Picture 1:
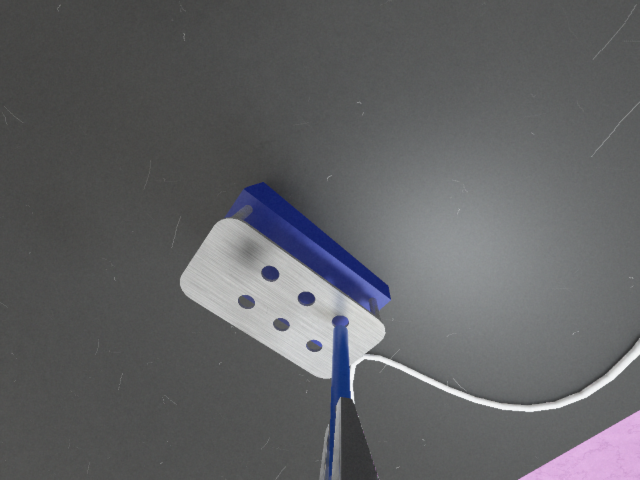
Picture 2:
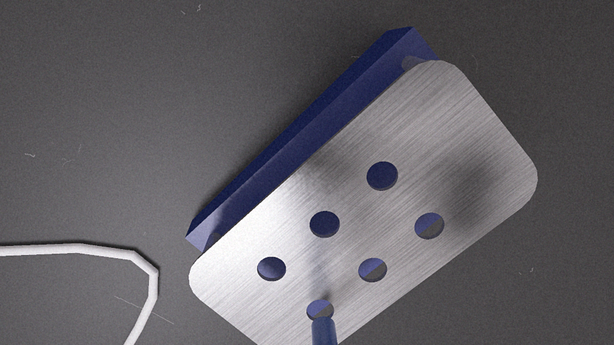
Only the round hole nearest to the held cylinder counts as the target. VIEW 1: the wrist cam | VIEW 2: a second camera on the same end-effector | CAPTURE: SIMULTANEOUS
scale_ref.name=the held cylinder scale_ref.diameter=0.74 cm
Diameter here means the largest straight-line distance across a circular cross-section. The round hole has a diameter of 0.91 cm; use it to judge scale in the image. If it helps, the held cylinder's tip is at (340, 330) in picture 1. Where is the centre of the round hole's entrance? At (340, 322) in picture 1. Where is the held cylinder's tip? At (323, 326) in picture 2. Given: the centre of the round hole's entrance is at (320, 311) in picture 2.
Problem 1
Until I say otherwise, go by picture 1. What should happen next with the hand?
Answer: It's lined up and straight, so push it straight in.
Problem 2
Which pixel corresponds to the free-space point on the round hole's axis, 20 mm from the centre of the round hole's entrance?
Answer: (340, 353)
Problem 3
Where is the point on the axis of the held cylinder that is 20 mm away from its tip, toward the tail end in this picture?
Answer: (340, 365)
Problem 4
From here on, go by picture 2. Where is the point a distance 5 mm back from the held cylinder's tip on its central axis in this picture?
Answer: (324, 337)
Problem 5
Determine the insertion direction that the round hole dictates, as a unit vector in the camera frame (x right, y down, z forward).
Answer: [-0.03, -0.35, 0.94]
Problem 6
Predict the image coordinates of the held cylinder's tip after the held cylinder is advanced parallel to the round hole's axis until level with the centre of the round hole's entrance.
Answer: (321, 311)
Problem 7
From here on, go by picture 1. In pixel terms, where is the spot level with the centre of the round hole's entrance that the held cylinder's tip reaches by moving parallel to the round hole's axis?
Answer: (340, 321)
